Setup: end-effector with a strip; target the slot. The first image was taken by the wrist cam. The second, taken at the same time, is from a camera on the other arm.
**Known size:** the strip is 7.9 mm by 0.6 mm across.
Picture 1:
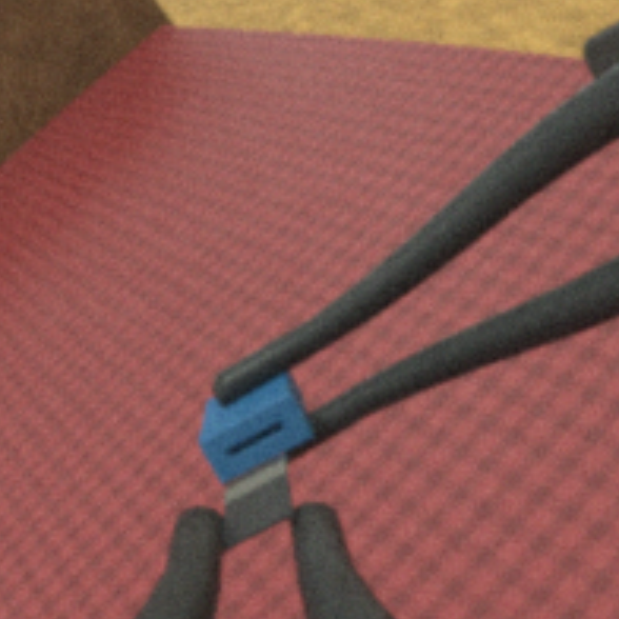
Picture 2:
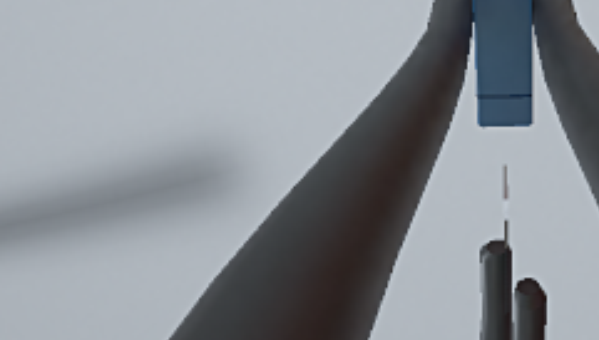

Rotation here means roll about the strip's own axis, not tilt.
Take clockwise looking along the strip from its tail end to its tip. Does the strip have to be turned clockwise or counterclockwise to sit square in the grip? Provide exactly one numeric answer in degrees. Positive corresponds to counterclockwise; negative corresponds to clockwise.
-27

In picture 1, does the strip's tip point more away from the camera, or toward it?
away
